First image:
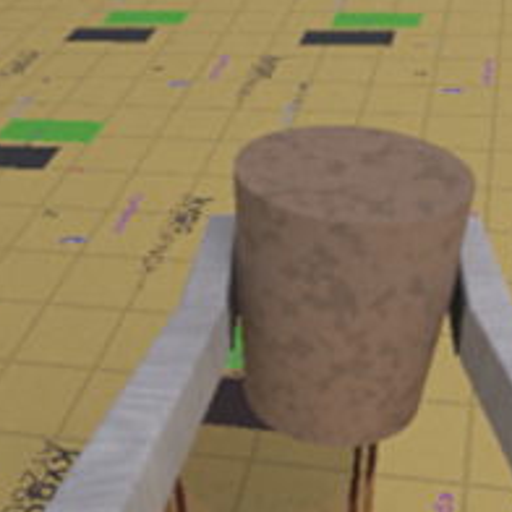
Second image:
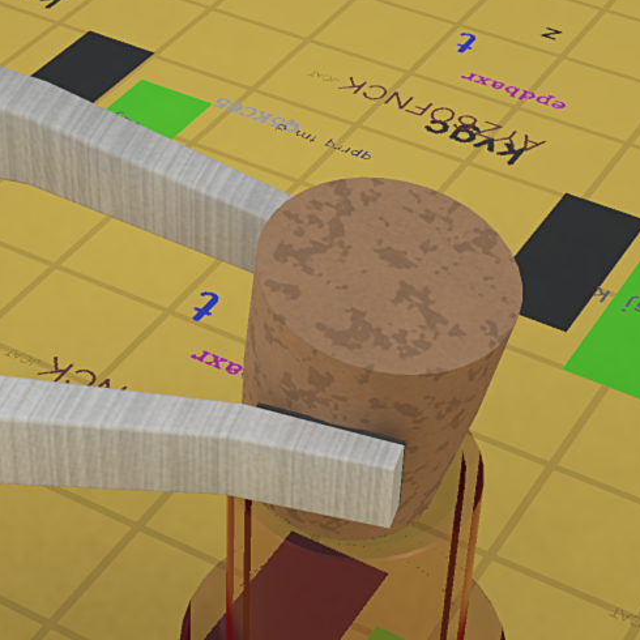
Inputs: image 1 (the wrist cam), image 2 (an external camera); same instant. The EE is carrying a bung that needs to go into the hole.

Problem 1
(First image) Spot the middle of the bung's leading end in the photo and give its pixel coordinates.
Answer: (332, 388)
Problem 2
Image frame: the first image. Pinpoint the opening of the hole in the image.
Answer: (265, 440)
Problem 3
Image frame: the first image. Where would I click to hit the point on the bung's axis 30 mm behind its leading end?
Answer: (348, 224)
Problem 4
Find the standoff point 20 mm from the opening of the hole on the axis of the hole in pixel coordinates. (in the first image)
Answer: (263, 354)
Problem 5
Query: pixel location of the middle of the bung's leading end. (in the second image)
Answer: (339, 457)
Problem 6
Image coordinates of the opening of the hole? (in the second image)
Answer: (355, 462)
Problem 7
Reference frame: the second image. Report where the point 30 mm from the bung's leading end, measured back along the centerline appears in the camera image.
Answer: (376, 317)
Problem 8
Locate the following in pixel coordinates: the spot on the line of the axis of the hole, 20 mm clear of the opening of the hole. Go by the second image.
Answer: (362, 366)
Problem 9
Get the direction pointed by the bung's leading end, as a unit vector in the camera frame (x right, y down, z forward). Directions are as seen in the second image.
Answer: [-0.09, 0.69, 0.72]
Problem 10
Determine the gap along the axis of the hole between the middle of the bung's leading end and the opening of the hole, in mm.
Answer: 12.1 mm
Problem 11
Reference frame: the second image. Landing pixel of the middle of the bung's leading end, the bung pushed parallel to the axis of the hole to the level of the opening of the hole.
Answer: (336, 515)
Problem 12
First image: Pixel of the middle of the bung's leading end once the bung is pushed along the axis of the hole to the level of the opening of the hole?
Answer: (330, 439)
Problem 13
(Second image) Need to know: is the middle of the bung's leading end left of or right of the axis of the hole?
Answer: Left
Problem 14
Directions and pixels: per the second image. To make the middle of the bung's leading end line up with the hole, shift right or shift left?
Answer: Right
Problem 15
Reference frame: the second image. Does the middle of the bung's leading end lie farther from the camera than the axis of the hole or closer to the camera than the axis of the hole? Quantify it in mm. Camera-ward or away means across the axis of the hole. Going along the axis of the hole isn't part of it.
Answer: Closer, 10.8 mm
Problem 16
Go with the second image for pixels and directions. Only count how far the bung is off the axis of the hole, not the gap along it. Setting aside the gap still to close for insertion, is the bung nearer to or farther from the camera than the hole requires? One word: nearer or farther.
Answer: nearer
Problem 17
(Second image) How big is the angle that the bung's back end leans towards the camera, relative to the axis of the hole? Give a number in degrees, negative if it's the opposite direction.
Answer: 5
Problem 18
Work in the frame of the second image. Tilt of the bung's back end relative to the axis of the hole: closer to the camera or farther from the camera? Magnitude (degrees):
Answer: Closer, 5 degrees
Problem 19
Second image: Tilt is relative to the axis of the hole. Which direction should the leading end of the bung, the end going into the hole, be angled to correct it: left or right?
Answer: right
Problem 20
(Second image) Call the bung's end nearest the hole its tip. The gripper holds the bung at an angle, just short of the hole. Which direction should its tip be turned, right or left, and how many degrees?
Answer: Right, 7 degrees
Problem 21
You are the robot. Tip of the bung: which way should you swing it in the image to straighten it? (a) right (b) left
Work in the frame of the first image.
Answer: a
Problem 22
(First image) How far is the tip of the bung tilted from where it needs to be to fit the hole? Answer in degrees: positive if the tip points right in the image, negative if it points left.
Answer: -3°
